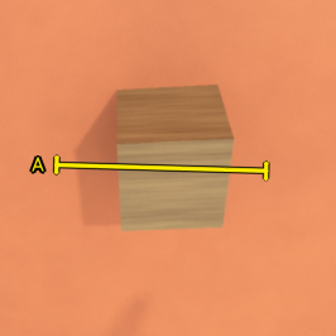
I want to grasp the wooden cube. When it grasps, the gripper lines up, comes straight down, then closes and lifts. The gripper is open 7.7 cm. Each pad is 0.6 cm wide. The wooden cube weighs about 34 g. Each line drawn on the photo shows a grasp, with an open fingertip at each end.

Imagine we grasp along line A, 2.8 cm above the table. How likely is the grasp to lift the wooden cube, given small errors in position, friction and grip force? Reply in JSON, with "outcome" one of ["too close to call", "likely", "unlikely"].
{"outcome": "likely"}
